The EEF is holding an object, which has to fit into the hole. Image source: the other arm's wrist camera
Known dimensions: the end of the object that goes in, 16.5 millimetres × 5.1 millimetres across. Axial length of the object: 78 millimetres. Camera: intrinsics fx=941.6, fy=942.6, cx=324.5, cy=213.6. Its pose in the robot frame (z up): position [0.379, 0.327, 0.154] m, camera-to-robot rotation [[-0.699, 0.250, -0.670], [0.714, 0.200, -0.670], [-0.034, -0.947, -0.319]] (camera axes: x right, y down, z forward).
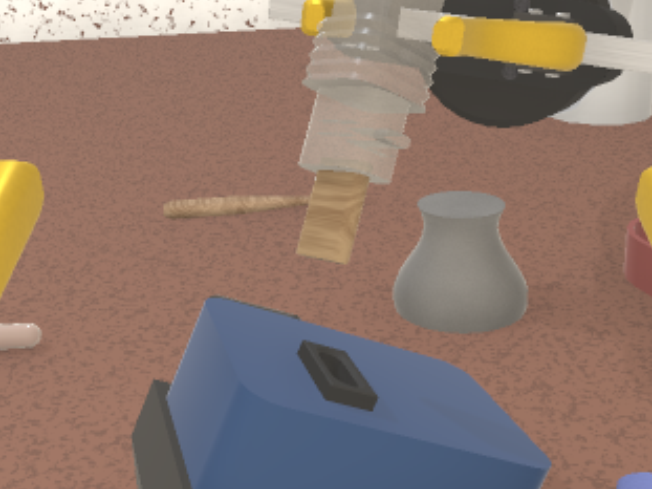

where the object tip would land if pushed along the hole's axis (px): [290, 334]
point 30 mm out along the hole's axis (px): [390, 247]
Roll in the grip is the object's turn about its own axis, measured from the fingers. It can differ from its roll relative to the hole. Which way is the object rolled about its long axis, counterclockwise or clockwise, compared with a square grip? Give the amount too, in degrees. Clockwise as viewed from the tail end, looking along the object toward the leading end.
clockwise, 30 degrees
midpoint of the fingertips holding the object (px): [376, 26]
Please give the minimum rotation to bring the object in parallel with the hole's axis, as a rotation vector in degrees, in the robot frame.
[-15, 6, -8]
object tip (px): [321, 259]
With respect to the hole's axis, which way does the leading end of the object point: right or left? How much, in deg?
right, 9 degrees
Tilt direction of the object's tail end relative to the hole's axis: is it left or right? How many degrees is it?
left, 9 degrees
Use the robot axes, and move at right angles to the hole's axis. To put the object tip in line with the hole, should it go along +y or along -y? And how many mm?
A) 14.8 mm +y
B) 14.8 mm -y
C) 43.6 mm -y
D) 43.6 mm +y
A
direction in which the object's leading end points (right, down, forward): [-0.25, 0.96, -0.10]
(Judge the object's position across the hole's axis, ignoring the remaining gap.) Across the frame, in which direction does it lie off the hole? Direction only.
left
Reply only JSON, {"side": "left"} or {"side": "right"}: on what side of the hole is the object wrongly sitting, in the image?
{"side": "left"}
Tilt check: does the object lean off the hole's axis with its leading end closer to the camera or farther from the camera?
closer
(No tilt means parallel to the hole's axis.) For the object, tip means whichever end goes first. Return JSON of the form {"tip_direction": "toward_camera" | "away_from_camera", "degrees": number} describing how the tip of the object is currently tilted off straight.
{"tip_direction": "toward_camera", "degrees": 15}
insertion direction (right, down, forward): [-0.38, 0.91, 0.18]
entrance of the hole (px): [339, 366]
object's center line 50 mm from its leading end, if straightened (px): [405, 57]
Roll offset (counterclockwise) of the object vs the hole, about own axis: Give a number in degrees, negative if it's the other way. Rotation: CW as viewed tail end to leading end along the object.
+17
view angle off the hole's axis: 72 degrees
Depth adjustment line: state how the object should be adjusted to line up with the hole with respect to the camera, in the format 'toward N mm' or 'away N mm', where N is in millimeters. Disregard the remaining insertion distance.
toward 7.3 mm
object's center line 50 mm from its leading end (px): [374, 55]
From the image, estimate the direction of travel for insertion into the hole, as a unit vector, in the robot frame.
[0.37, -0.21, -0.90]
